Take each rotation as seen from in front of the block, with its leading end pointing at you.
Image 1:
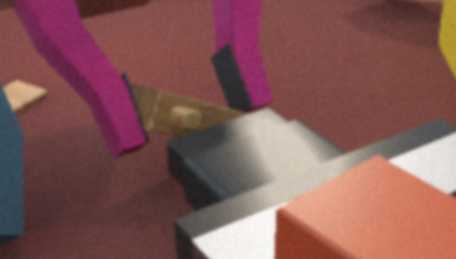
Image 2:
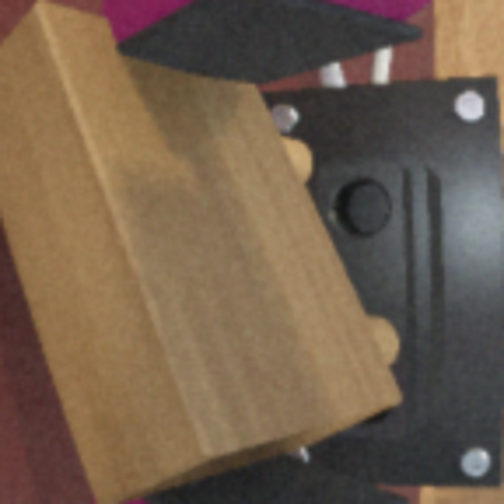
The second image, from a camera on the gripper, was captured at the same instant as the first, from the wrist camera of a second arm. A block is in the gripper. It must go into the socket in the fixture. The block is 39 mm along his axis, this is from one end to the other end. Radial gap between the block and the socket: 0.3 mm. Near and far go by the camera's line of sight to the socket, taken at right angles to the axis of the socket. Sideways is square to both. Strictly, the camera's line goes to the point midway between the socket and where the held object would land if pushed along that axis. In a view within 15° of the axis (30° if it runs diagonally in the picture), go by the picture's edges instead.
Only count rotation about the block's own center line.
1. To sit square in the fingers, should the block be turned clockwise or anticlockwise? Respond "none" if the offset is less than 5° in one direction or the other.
Anticlockwise
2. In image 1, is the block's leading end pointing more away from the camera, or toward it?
Toward
